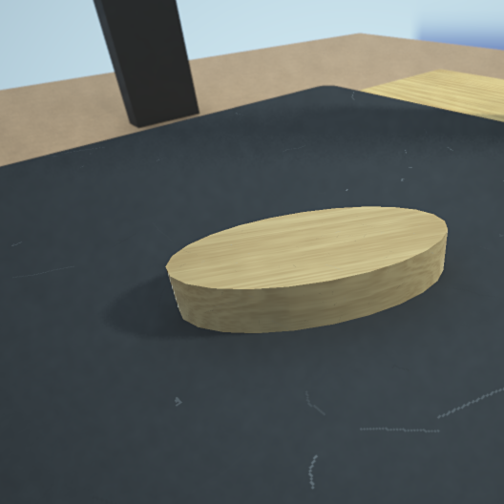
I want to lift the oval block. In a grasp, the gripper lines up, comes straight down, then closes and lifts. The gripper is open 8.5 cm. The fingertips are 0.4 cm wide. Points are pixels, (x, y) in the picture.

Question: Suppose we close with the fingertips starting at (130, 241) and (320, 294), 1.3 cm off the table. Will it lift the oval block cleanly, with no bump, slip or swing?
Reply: No
